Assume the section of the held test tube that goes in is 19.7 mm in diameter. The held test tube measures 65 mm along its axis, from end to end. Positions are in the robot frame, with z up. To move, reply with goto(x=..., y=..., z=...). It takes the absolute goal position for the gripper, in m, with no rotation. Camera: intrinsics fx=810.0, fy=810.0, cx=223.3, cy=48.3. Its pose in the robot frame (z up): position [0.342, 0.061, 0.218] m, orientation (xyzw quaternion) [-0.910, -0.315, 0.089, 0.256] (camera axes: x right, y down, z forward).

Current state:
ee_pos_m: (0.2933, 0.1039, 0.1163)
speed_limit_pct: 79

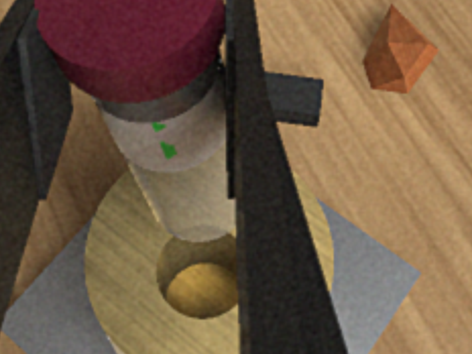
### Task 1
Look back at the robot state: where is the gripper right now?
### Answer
(0.2933, 0.1039, 0.1163)
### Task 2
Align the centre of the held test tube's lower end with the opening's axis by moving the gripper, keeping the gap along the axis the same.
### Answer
goto(x=0.2974, y=0.0983, z=0.1163)
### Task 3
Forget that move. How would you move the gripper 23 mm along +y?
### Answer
goto(x=0.2933, y=0.1269, z=0.1163)
